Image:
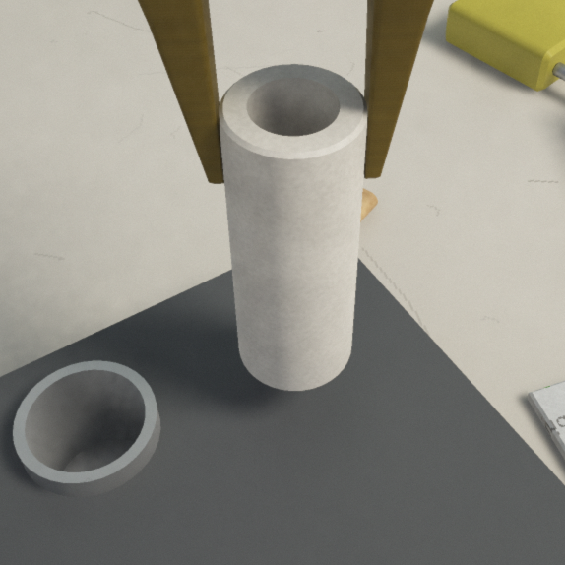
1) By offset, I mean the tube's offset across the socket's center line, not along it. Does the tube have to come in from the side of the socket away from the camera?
Yes

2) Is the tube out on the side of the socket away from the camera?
Yes

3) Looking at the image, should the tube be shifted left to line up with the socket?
Yes
